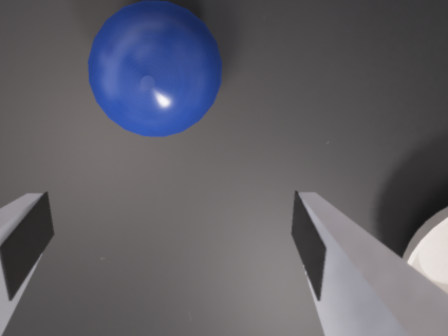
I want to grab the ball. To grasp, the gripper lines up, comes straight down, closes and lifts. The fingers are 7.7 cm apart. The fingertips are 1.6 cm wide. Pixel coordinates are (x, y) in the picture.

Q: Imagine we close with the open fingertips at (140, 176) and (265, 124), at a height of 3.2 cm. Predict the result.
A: The fingers miss it, and close on air.
